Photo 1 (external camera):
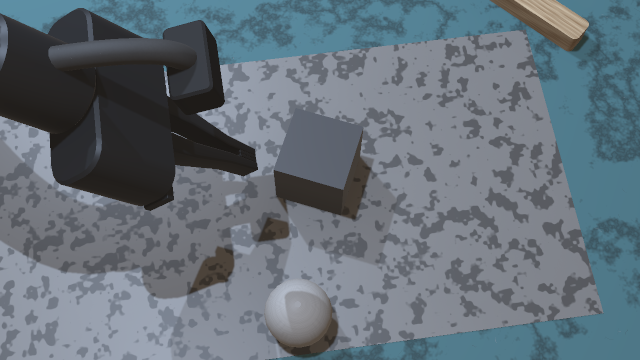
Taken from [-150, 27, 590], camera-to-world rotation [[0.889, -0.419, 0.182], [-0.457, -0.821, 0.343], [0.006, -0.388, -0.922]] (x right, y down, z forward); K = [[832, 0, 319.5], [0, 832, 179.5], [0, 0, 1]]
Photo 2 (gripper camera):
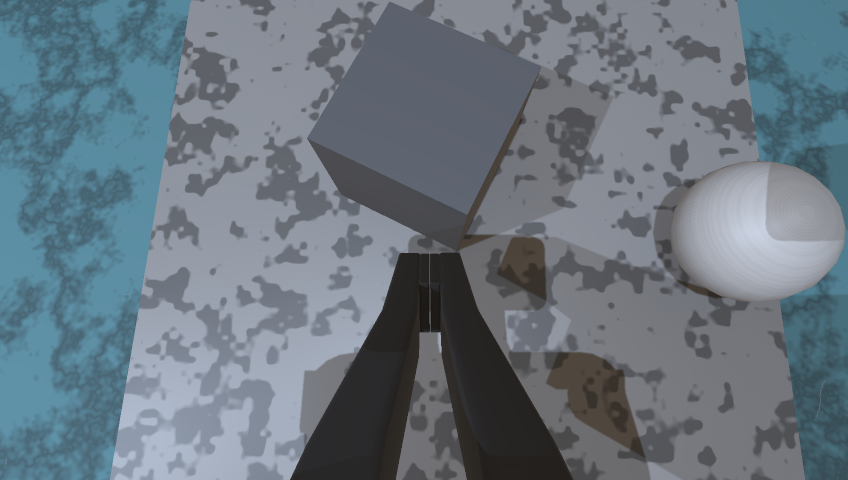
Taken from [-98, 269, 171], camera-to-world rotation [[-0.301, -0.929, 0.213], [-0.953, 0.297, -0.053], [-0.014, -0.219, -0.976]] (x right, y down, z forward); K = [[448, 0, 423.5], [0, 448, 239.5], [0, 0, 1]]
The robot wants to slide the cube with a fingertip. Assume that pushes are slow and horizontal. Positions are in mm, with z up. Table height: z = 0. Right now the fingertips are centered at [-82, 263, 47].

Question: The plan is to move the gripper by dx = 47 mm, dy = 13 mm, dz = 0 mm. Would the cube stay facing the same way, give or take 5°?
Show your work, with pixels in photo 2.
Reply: The push goes from [429, 275] to [341, 140].
In photo 2, it goes mostly up.
The center of mass is at [426, 140]. Projected to the push's height, it's at [426, 109].
The push's line passes left of the center of mass.
Pushing up, left of the center of mass, turns it clockwise.
Answer: No
